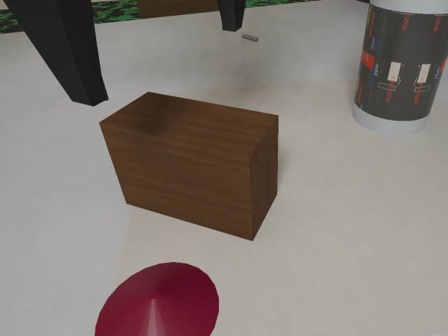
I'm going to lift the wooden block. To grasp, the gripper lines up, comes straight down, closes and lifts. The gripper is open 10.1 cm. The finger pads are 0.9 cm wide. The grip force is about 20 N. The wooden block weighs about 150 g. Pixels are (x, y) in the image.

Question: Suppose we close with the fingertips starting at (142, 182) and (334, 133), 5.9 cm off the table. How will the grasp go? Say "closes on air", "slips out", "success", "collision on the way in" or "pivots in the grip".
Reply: slips out
